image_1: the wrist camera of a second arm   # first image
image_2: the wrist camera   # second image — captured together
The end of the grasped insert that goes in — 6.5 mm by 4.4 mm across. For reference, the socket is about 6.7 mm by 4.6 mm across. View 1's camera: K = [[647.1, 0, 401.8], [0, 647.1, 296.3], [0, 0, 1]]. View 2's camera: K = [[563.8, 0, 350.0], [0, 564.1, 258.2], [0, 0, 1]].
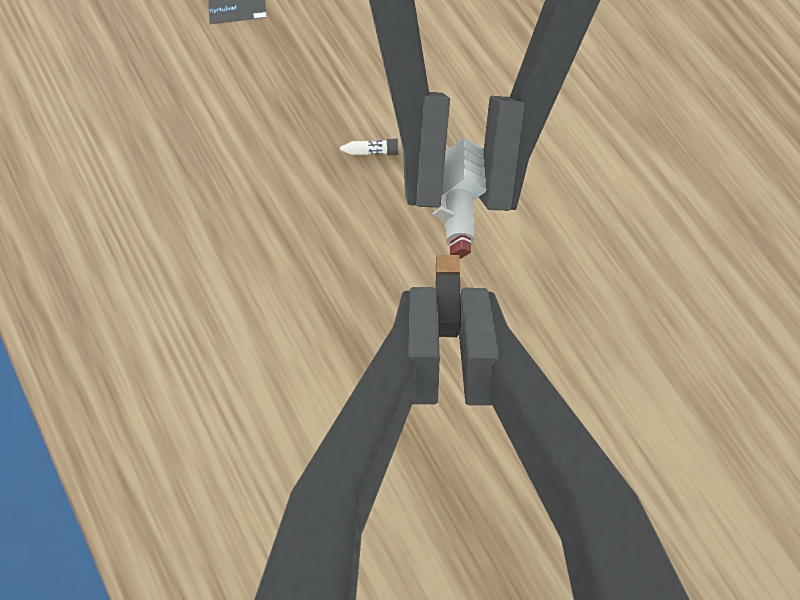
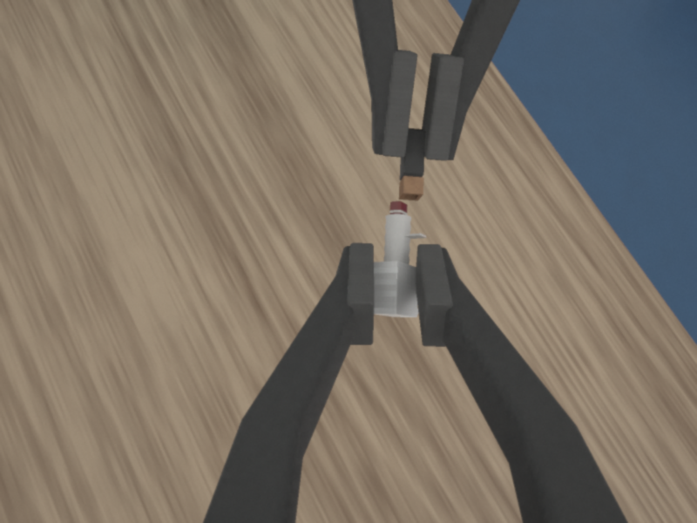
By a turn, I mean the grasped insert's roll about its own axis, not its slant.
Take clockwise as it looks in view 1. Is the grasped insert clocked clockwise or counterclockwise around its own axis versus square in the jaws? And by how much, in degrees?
31.3 degrees clockwise
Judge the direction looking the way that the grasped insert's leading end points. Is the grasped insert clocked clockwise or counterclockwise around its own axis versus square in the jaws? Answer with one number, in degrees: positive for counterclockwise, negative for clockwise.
31.3
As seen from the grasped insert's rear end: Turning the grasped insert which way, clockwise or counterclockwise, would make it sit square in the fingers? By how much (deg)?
31.3 degrees clockwise
